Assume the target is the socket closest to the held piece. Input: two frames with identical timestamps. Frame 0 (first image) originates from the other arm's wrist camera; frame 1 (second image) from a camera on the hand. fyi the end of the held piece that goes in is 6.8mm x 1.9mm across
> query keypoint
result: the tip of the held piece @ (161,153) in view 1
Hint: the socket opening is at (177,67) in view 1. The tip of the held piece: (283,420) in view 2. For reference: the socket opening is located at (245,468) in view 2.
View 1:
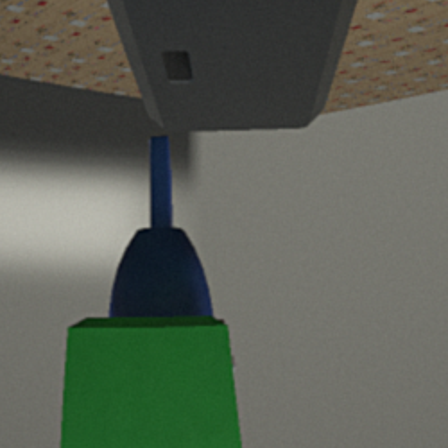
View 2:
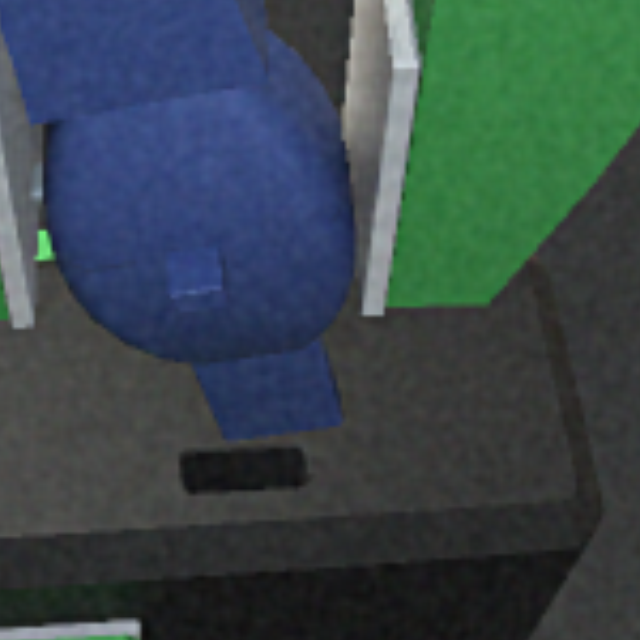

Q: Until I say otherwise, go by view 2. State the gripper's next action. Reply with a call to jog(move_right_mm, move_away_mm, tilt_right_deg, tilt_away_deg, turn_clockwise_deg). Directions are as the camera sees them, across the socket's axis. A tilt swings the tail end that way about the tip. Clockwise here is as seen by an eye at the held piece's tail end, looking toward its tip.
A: jog(-1.8, 1.4, 15, 1, -3)
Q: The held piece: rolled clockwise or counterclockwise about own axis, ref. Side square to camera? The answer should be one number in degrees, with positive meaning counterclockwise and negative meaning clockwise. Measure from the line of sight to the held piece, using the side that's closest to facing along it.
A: -14
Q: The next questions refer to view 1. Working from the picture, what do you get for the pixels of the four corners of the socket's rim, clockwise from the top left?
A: (160,52), (188,51), (193,82), (168,82)
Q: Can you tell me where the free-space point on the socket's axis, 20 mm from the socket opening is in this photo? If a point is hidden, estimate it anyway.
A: (177,254)
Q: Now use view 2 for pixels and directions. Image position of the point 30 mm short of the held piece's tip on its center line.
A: (149,55)
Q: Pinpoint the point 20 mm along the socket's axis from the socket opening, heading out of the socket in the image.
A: (271,286)
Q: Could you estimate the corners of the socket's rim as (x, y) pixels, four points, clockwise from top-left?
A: (181,452), (304,445), (310,485), (185,493)
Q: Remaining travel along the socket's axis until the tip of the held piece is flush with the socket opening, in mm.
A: 9.1 mm
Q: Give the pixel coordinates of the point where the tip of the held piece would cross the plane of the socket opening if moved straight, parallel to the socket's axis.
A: (270,493)
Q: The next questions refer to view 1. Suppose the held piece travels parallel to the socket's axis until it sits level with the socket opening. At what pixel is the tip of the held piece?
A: (162,73)
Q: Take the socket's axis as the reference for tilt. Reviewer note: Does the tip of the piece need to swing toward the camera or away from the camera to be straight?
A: The tip needs to swing 15° toward the camera.
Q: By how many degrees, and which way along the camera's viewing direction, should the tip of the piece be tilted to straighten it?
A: 15° toward the camera
